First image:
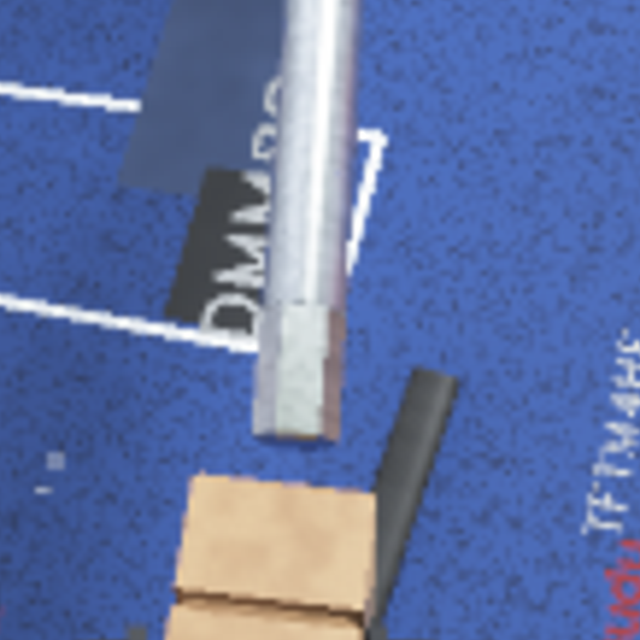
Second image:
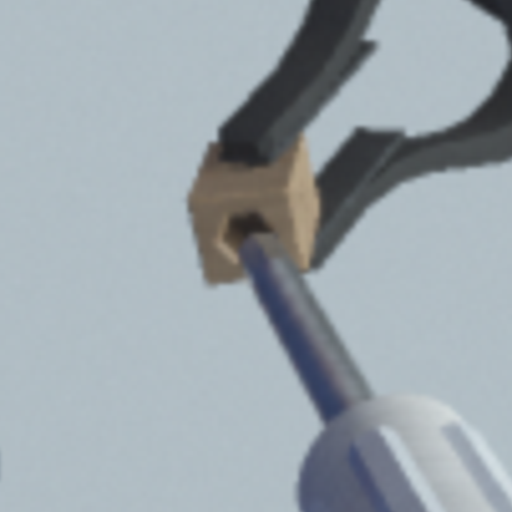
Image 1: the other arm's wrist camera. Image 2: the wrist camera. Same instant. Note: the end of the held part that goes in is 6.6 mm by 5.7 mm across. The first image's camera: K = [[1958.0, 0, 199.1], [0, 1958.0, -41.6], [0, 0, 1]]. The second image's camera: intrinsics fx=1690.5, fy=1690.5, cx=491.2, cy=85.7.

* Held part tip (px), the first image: (294, 444)
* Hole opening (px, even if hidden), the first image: (287, 527)
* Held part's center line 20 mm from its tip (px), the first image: (312, 190)
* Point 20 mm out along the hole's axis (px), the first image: (316, 299)
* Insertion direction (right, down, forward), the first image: [-0.15, 0.73, -0.66]
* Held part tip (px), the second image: (259, 252)
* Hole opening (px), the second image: (246, 237)
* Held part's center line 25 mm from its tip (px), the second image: (304, 330)
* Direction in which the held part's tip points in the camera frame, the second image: [-0.34, -0.29, 0.89]
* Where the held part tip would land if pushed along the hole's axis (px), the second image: (264, 235)
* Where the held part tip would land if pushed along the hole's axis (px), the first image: (285, 511)
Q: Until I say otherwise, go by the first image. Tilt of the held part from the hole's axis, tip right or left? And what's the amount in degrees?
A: 3.6° right
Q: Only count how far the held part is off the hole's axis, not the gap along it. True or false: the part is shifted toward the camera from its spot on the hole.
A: True
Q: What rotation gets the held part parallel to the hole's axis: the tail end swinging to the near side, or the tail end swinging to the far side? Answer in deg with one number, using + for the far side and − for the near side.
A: +18.6
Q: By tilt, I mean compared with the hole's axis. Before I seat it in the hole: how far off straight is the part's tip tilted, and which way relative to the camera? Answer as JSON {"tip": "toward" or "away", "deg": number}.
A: {"tip": "away", "deg": 18.6}
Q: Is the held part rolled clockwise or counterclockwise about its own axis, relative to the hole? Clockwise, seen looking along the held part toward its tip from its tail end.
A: Clockwise
